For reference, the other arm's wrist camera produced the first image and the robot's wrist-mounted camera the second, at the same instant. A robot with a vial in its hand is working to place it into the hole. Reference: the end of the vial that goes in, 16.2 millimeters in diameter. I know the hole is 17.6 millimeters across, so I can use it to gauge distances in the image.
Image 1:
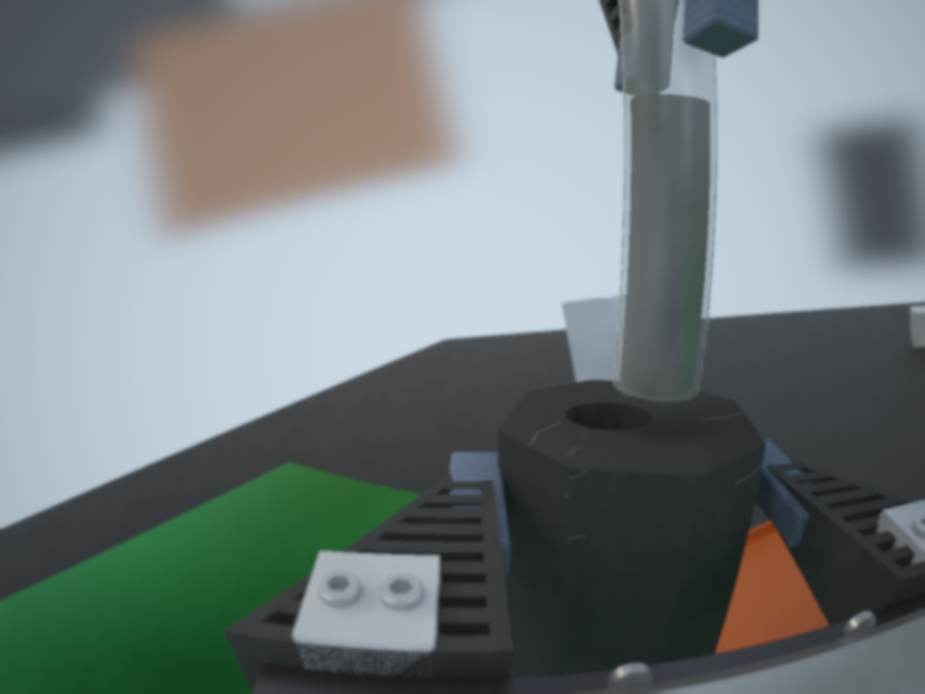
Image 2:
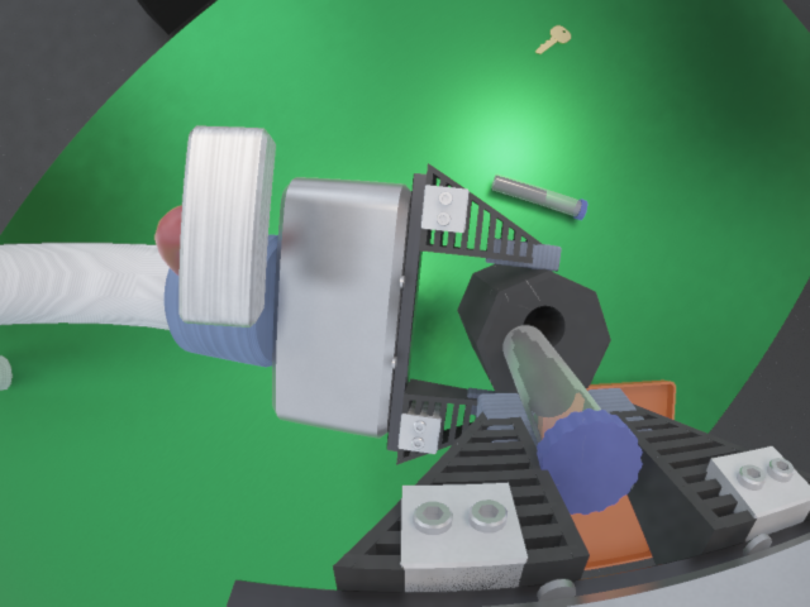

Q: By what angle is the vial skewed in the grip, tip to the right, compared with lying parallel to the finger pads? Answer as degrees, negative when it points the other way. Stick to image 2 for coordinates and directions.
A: 6
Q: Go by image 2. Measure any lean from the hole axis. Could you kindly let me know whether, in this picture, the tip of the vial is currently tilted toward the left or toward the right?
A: The tip is tilted toward the right.
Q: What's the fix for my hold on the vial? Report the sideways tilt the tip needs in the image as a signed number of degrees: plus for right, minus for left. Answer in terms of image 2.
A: -6°
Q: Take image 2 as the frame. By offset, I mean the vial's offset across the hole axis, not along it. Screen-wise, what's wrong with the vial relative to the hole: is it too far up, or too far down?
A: It's too far down on the screen.
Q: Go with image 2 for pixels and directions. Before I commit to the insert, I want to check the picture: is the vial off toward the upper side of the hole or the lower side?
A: It's off toward the lower side in the picture.
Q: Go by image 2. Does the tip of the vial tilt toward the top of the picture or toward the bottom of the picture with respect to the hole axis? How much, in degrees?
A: 0°
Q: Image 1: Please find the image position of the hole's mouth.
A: (608, 415)
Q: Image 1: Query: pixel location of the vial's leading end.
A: (655, 389)
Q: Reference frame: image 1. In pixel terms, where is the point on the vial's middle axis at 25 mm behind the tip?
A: (667, 252)
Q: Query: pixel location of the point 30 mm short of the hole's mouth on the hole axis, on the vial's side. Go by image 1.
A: (614, 264)
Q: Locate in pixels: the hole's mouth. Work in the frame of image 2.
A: (544, 327)
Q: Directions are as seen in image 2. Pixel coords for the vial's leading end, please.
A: (524, 346)
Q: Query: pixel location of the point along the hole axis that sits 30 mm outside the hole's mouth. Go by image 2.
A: (569, 347)
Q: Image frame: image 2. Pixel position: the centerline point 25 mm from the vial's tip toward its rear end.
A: (535, 365)
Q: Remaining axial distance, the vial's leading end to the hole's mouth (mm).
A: 8 mm
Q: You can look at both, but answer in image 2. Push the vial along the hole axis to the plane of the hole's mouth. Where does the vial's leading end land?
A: (519, 341)
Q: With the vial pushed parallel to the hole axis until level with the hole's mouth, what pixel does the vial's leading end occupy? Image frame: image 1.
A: (652, 429)
